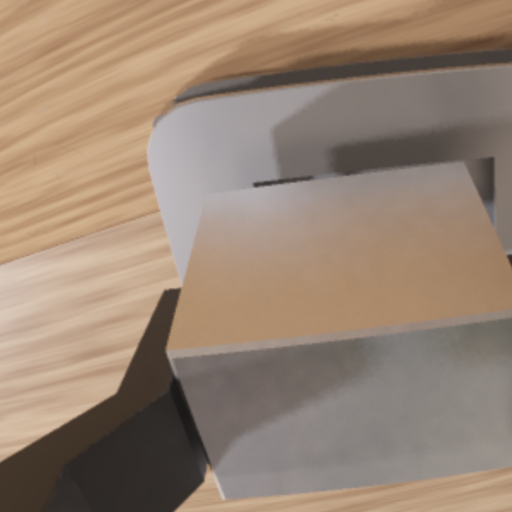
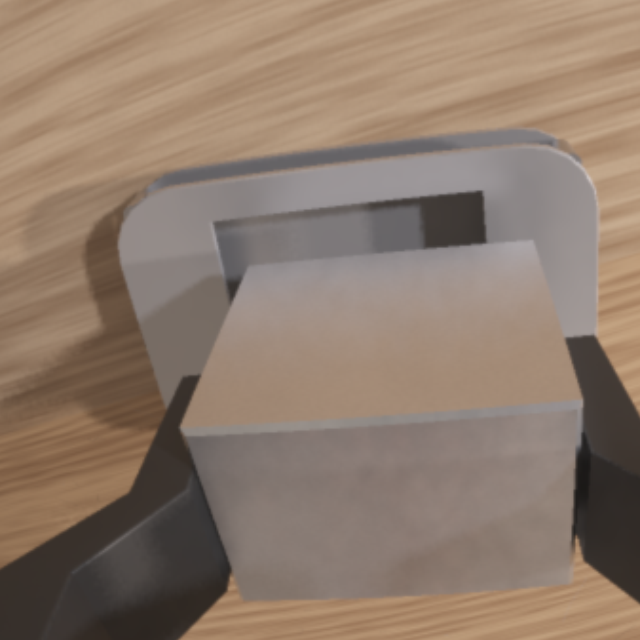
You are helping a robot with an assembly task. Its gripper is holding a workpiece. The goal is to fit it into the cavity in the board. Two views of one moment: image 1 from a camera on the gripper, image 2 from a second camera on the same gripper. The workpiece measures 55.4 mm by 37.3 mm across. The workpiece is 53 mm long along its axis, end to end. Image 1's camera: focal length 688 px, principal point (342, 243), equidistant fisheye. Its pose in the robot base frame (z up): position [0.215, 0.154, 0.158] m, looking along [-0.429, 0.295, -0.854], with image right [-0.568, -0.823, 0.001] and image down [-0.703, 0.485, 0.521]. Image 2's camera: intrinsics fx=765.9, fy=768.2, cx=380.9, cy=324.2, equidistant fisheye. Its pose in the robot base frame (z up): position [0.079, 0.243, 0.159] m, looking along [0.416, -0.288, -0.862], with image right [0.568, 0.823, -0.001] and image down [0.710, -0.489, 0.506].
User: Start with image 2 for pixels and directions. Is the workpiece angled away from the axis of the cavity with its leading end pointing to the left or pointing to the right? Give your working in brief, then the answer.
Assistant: Leading end at (399, 333)
50 mm back along its center line: (391, 505)
If it were straight, that would be at (405, 506)
The difference has a component of 13.9 px to the left
At about 6.66 px/mm, that's 13.9 / 6.66 = 2.1 mm
Its back end leans asin(2.1 / 50) = 2° that way, so its leading end points to the right
Final answer: Right
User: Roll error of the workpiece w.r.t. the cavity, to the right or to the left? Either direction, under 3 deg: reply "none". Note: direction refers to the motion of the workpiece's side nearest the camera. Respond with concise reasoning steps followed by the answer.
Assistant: Across its leading end, its midline runs from (271, 344) to (530, 322)
Matched to the cavity, that would run from (271, 344) to (530, 322)
So it's rolled about 0°
Final answer: none
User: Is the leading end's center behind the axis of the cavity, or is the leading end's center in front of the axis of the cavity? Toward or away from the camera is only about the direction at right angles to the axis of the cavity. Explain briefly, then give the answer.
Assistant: Image 2: leading end at (399, 333), cavity at (356, 288)
Image 1: leading end at (344, 249), cavity at (381, 240)
Let g be the gap along the axis, d the offset away from image 2's camera, and s the offset to the right in image 2
s ≈ 9.0 mm
In image 2 it looks 8.5 mm out along the axis: 0.47 g + 0.88 d - 0.05 s = 8.5
In image 1 it looks 1.2 mm out along the axis: 0.52 g - 0.85 d - 0.1 s = 1.2
Solving: g = 11.0 mm, d = 4.3 mm
Final answer: Behind
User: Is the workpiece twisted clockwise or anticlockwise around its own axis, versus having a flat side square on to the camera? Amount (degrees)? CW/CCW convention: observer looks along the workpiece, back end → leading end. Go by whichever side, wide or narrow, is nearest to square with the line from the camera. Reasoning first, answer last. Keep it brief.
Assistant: Across its leading end, its midline runs from (271, 344) to (530, 322)
Square to the camera, that would run from (269, 327) to (529, 339)
So it's rolled about 8° anticlockwise
Final answer: Anticlockwise, 8 deg
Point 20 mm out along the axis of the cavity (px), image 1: (385, 287)
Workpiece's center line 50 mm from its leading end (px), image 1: (358, 407)
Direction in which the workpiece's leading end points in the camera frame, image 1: [-0.04, -0.52, 0.85]
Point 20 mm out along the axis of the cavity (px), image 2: (353, 337)
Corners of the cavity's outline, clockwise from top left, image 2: (209, 222), (483, 190), (493, 351), (246, 375)
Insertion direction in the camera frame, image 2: [0.00, -0.51, 0.86]
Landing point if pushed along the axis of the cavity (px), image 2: (398, 306)
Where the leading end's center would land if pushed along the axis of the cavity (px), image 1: (344, 224)
